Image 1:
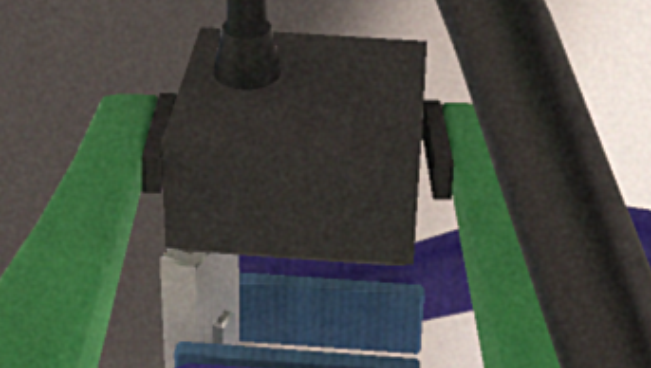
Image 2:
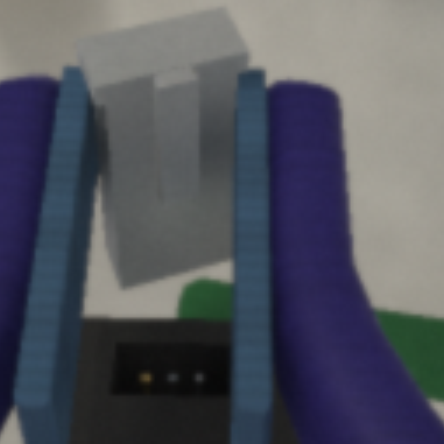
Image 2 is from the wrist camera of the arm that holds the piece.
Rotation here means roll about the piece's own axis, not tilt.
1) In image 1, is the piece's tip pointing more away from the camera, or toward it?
toward

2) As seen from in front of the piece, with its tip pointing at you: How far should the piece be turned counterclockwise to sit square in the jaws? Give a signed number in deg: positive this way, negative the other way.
20

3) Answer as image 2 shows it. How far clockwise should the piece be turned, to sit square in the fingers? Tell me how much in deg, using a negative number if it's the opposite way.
20

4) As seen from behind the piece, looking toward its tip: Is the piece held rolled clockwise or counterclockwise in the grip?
counterclockwise

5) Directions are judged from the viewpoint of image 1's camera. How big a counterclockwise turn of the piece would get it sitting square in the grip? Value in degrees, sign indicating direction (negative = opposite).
20
